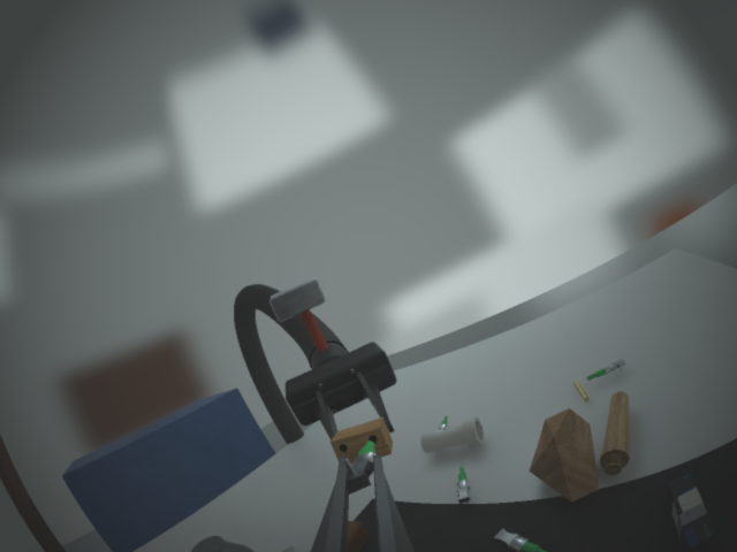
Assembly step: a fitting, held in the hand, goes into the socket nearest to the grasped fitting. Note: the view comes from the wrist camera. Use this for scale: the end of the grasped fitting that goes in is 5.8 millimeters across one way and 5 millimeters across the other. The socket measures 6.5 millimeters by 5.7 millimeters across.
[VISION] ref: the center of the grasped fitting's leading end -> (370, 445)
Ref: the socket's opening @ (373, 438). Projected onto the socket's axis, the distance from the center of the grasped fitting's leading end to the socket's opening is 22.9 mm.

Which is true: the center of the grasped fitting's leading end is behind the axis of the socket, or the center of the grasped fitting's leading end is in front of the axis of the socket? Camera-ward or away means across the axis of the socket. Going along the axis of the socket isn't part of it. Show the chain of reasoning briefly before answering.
Tip at (370, 445), socket at (373, 438)
Gap along the axis ≈ 22.9 mm
Pushed straight in, it lands at (374, 434)
Its miss has a component of 5.0 px toward the viewer
Scale that way ≈ 1.4 px/mm
Offset = 5.0 / 1.4 = 3.6 mm
Final answer: in front
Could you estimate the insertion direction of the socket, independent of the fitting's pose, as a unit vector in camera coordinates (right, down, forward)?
[0.11, 0.22, 0.97]
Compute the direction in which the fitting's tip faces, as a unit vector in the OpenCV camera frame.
[0.12, 0.21, 0.97]
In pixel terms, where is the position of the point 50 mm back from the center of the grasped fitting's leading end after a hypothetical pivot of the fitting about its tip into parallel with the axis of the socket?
(357, 480)
